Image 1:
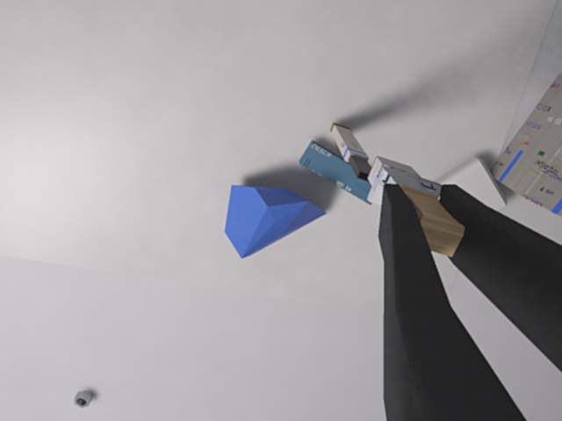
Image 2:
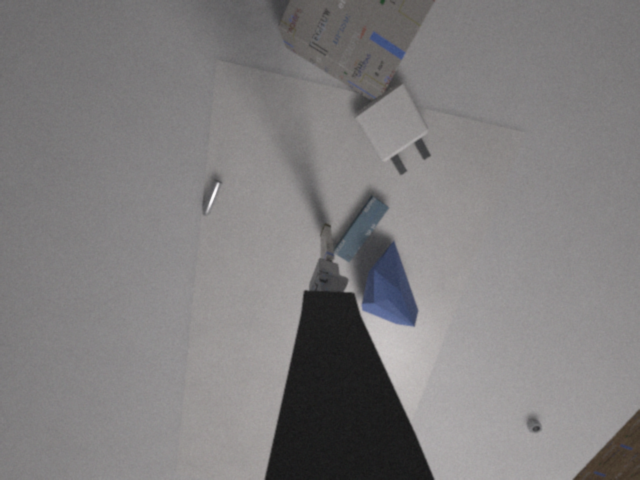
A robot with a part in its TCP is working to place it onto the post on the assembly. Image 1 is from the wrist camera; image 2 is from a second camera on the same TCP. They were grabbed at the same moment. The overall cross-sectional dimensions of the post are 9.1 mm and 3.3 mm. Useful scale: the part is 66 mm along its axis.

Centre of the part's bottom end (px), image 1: x=389, y=172
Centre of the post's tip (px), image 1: x=368, y=178
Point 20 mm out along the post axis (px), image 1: x=376, y=193
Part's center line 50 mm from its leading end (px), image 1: x=422, y=216
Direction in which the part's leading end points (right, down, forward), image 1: [0.01, -0.37, 0.93]
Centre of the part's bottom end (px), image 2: x=323, y=274
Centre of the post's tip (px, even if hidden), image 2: x=328, y=287
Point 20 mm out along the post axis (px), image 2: x=329, y=305
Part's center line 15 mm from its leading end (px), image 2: x=324, y=286
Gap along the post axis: 2.4 mm
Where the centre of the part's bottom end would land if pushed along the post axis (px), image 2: x=323, y=272
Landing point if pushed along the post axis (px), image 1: x=388, y=171
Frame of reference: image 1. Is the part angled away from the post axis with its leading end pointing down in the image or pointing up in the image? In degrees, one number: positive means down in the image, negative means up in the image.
0
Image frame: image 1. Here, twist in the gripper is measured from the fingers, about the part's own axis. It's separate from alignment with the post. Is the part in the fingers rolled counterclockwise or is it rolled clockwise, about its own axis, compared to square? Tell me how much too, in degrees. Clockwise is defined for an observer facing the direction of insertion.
Clockwise, 17°
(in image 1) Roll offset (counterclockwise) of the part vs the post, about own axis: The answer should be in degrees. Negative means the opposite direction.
1
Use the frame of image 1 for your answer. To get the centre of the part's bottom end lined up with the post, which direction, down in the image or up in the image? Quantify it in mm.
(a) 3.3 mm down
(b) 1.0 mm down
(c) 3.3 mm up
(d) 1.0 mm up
a
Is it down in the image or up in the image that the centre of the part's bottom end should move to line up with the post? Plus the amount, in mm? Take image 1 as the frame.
Down, 3.3 mm
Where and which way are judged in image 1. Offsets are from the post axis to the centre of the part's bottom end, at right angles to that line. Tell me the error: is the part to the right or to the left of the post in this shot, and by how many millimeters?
To the right, 8.9 millimeters
